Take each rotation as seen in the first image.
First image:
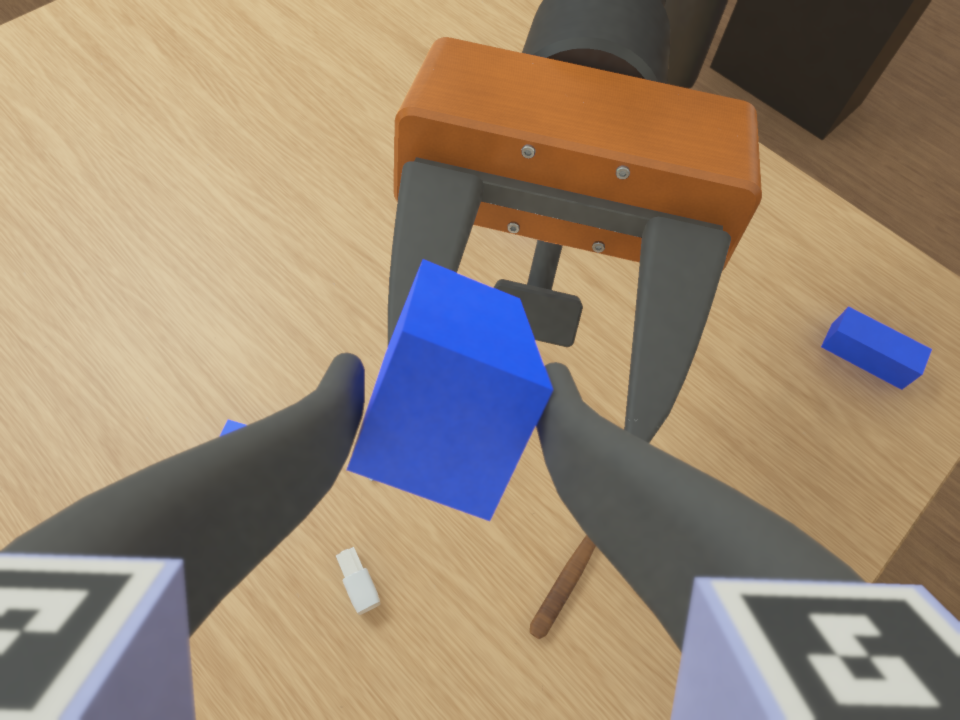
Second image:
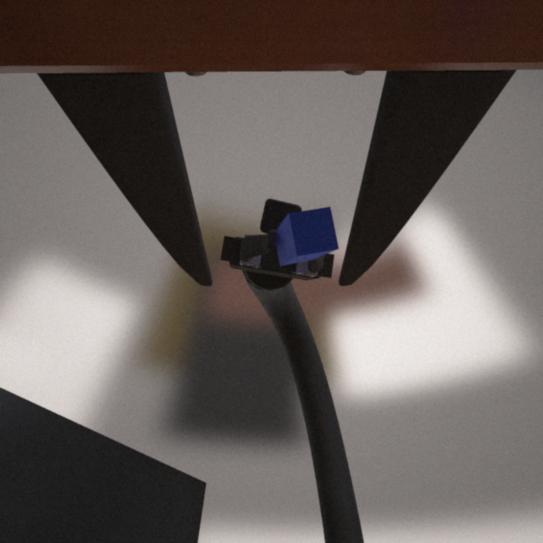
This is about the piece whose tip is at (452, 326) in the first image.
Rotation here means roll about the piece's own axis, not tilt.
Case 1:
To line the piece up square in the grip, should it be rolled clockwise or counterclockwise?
counterclockwise
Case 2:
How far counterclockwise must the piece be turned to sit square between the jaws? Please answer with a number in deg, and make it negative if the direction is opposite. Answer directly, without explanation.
20
